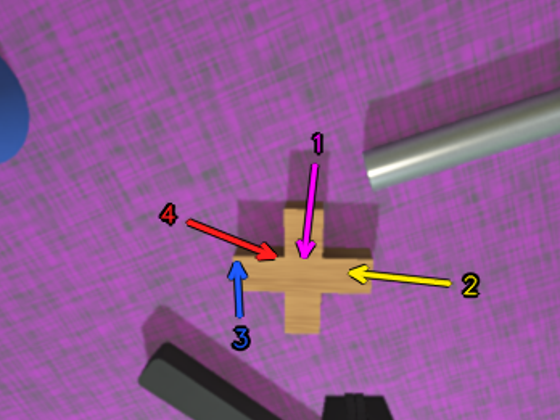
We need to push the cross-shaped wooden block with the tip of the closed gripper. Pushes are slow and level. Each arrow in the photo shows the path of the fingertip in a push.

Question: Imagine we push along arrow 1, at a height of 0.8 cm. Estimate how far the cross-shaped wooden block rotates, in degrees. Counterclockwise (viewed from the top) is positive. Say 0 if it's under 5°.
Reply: 0
